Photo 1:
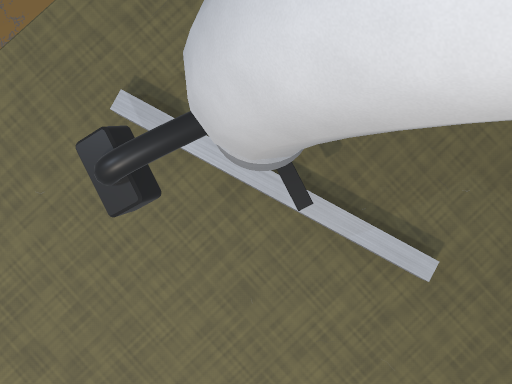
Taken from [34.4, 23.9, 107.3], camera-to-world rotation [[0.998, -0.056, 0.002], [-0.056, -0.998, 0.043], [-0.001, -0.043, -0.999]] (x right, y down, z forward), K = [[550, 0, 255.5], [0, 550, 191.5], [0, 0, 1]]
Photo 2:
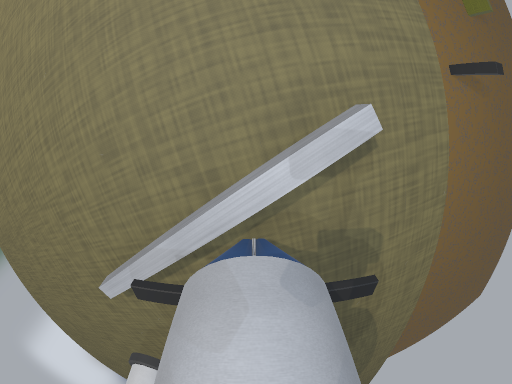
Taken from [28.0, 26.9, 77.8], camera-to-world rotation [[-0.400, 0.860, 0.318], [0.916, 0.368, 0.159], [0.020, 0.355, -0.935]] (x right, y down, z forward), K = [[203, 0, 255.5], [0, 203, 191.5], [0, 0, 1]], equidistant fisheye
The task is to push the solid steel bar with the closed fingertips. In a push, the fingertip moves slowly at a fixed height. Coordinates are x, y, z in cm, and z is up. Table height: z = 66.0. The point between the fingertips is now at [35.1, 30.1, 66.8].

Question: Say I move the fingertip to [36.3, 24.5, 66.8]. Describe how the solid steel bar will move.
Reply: It slides along with almost no turn.
